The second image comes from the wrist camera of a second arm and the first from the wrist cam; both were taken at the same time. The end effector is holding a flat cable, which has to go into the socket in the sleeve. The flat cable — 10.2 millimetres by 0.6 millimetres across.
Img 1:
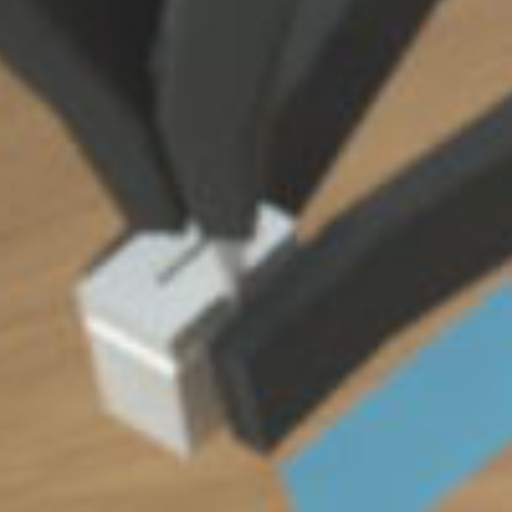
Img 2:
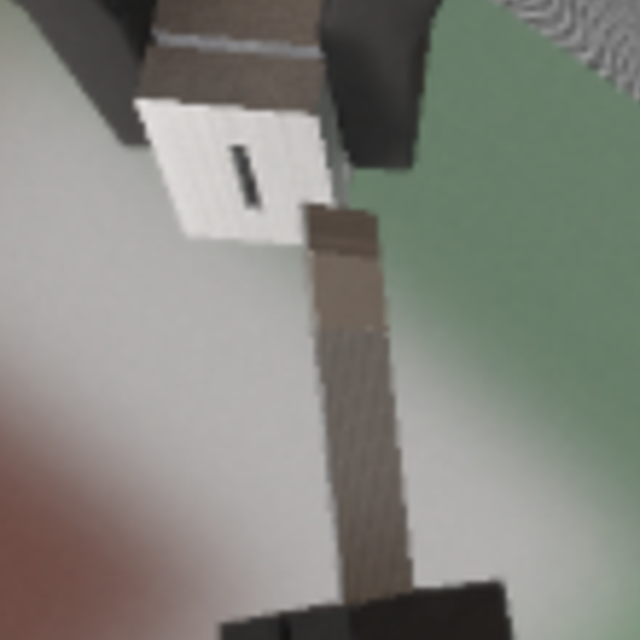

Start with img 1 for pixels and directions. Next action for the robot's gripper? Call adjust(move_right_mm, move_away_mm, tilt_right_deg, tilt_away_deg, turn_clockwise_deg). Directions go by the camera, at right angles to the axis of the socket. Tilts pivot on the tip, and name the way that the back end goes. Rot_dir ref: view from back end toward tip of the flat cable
adjust(-5.6, 5.3, 4, 21, 29)
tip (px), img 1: (241, 269)
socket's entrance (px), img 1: (190, 254)
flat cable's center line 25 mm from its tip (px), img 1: (214, 178)
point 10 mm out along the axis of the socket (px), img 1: (181, 194)
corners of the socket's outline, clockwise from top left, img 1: (155, 279), (216, 227), (223, 231), (163, 283)
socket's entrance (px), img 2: (246, 179)
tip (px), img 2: (338, 207)
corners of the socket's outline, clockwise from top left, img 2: (230, 146), (244, 148), (261, 209), (248, 208)
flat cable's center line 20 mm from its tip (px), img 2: (363, 454)
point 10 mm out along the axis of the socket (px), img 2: (225, 290)
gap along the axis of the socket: 2 mm
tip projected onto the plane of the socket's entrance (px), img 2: (341, 185)
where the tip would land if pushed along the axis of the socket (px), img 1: (243, 281)
